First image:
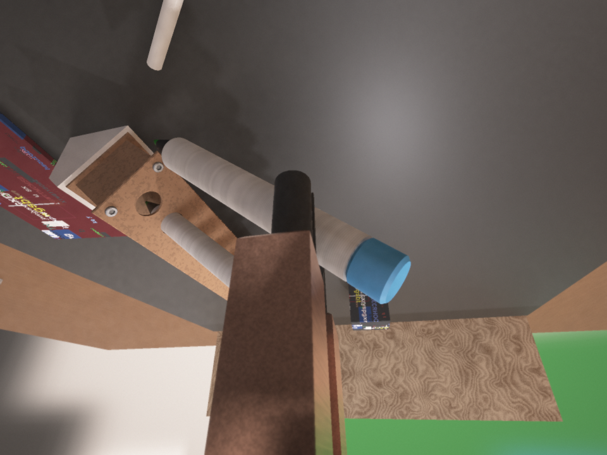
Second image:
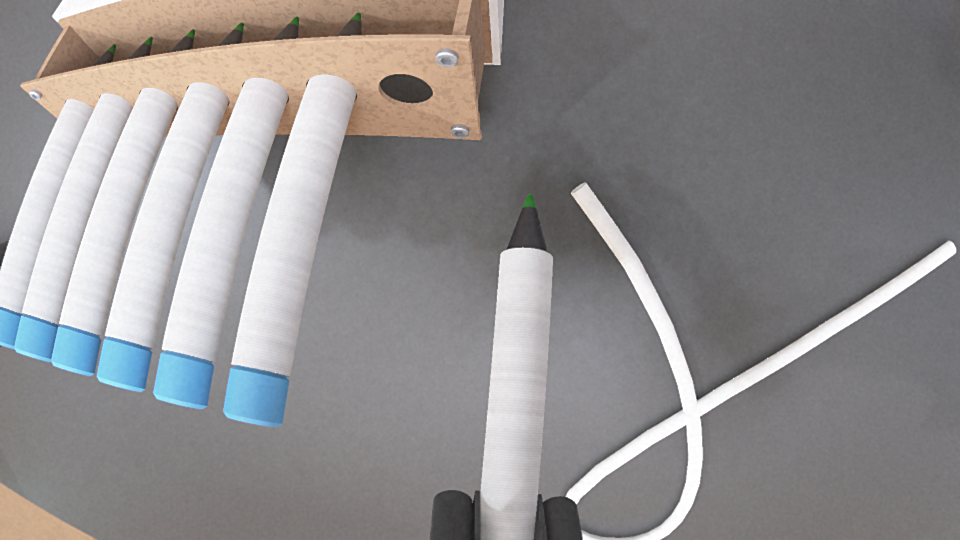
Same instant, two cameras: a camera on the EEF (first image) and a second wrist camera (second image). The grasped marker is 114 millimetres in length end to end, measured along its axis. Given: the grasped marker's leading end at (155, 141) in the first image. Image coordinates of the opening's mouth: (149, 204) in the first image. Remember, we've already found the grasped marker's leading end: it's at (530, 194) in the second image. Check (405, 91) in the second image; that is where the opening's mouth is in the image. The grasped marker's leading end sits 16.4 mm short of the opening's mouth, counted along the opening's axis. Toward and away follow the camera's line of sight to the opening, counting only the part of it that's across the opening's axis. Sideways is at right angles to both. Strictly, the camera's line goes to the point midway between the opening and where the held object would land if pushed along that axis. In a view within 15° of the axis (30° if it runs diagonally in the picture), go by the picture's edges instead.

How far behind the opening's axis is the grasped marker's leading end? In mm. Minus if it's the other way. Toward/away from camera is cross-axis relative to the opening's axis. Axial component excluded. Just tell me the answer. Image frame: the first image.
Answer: -30
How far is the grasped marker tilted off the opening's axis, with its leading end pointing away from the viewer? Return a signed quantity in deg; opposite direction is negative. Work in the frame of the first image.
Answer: 1.6
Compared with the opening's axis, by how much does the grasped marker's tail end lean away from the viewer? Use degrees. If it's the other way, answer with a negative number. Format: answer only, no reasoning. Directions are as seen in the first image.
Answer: -1.6
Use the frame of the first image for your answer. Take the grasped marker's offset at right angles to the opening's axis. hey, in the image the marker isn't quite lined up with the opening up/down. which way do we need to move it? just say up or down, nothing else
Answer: down
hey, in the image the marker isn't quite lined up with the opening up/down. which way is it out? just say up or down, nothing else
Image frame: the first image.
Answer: up
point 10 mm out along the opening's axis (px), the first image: (159, 212)
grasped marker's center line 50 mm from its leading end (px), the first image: (229, 184)
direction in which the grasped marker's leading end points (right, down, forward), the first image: [-0.75, -0.44, 0.50]
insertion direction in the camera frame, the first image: [-0.75, -0.45, 0.48]
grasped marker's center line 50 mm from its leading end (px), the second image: (518, 385)
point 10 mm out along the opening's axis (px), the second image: (398, 123)
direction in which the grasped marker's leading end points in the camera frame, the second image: [0.09, -0.95, 0.30]
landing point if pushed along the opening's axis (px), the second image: (534, 143)
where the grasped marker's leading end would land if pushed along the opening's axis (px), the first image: (135, 129)
